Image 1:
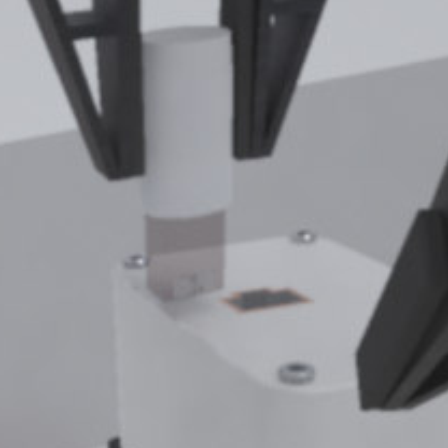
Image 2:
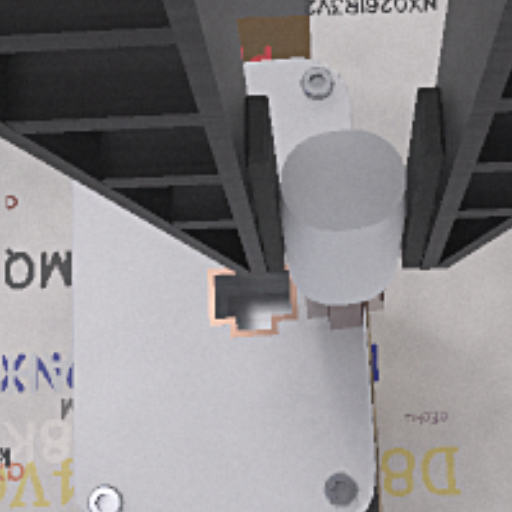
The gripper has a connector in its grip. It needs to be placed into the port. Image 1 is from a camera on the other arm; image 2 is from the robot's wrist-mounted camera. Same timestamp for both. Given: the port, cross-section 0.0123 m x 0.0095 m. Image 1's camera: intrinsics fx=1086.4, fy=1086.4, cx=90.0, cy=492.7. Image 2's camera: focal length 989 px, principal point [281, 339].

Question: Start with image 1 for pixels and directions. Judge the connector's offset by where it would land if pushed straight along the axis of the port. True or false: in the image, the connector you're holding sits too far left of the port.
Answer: True
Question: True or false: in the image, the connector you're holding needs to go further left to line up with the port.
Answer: False
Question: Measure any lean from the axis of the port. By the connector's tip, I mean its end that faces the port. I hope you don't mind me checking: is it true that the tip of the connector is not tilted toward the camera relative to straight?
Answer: Yes
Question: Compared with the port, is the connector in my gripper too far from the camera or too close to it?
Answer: It's too close to the camera.
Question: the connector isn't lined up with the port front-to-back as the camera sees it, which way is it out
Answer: forward, toward the camera
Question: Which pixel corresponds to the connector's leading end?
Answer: [185, 290]
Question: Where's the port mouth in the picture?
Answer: [265, 300]
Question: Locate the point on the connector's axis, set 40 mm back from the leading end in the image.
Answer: [182, 45]
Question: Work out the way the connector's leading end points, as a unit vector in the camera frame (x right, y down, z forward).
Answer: [0.06, 0.84, 0.54]
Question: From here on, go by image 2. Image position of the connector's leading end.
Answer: [342, 295]
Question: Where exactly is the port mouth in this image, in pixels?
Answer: [252, 294]
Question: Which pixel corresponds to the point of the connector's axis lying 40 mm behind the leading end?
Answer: [342, 185]
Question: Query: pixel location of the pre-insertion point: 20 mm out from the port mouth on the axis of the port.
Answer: [236, 261]
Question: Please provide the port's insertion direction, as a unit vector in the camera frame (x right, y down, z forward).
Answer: [0.09, 0.19, 0.98]
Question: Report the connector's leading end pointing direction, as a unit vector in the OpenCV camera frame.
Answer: [0.06, 0.28, 0.96]
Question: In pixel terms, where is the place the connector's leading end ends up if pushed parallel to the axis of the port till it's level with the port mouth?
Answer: [342, 300]
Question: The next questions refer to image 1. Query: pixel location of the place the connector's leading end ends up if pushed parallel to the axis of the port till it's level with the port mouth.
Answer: [185, 309]
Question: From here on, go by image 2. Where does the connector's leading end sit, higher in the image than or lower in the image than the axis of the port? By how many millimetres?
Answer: Lower, 1.2 mm
